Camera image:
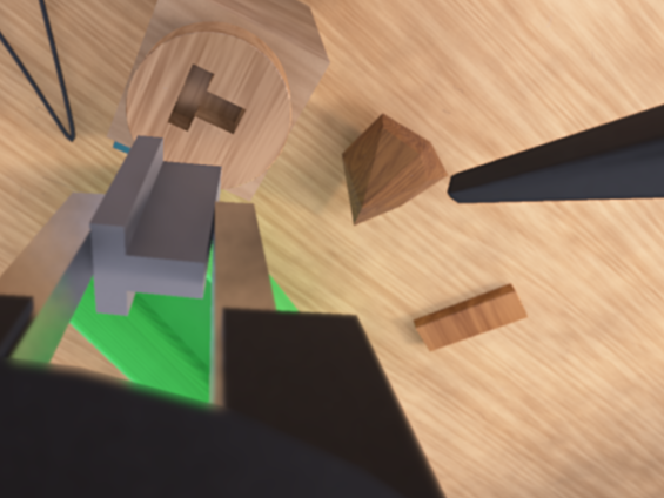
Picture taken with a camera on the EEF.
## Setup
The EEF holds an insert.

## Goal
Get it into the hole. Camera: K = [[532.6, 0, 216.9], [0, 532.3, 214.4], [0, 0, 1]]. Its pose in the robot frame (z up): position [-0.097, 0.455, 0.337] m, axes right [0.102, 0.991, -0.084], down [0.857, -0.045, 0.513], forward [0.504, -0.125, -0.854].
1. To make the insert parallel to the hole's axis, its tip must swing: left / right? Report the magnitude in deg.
0.0°
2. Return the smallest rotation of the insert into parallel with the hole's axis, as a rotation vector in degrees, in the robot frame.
[0, 0, 0]
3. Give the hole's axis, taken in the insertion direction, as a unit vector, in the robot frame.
[0.00, 0.00, -1.00]
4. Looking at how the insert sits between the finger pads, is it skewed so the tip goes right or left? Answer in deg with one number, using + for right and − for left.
4.2
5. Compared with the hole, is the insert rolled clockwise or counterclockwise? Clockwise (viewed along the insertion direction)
counterclockwise
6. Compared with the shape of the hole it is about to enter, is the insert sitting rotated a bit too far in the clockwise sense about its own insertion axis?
No
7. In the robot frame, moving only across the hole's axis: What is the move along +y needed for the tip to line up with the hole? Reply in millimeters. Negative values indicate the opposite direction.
2.5
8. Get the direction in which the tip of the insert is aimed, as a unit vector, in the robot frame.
[0.00, 0.00, -1.00]
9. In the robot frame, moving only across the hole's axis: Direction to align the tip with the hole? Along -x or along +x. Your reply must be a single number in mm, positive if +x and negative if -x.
1.6
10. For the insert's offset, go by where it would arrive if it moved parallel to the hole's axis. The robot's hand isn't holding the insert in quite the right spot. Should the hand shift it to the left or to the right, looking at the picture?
It should shift it to the right.
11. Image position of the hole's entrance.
(209, 108)
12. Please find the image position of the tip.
(179, 177)
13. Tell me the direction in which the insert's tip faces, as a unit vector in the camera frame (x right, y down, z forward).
[0.08, -0.51, 0.85]
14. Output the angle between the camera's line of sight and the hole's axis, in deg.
20.4°
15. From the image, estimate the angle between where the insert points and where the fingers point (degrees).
12.5°
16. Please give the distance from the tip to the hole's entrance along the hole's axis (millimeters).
61.4 mm
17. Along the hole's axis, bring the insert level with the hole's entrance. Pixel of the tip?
(202, 104)
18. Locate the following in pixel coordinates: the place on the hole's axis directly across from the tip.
(189, 181)
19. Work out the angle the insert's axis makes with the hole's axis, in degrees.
0.0°
